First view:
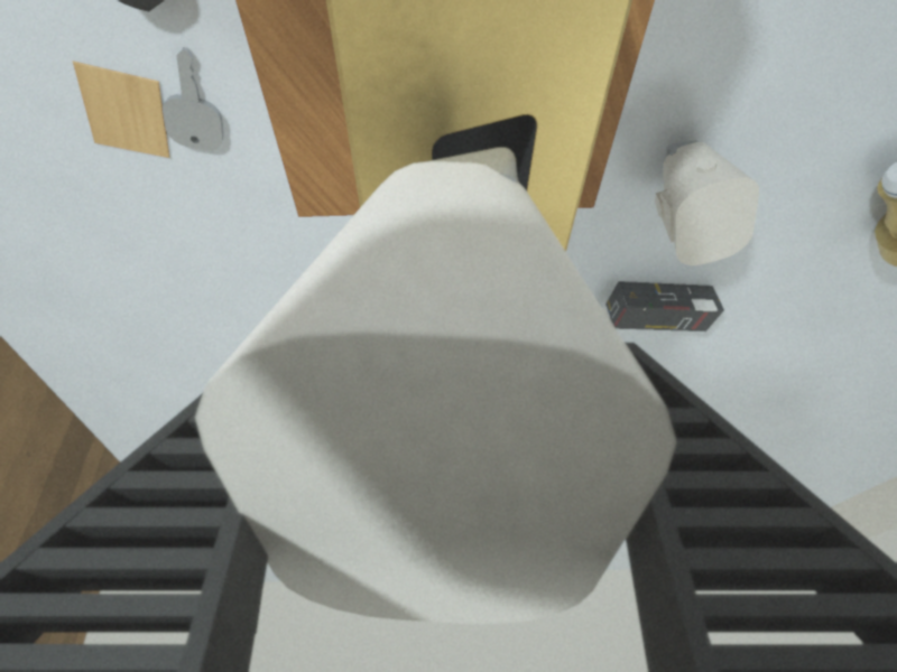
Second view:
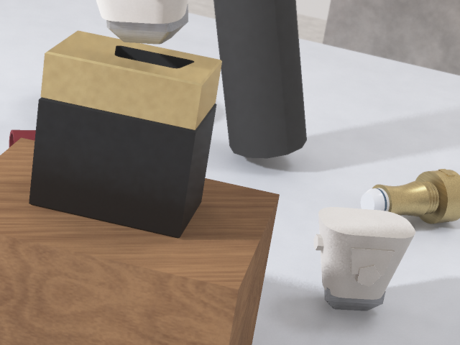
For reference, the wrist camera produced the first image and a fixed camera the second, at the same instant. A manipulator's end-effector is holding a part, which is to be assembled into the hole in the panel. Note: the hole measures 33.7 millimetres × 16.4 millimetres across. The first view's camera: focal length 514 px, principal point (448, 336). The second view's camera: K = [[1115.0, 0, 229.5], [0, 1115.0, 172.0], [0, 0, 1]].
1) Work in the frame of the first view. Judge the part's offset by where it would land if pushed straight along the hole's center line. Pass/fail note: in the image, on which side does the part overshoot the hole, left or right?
Left
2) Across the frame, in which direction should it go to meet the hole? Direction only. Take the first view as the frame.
right
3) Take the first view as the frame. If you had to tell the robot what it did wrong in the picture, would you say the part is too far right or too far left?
I'd say it's too far left.
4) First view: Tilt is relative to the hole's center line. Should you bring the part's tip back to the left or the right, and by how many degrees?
The left, 4.6°
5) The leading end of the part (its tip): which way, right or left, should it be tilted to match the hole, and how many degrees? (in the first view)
Left, 4.6°
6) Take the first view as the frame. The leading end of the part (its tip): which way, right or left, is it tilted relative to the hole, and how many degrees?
Right, 4.6°
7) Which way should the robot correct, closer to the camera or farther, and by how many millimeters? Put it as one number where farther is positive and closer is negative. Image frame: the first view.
+3.0 mm
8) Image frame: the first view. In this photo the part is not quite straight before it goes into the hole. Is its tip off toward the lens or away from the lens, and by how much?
Away from the lens, 9.3°
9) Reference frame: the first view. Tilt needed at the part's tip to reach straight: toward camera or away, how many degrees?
Toward, 9.3°
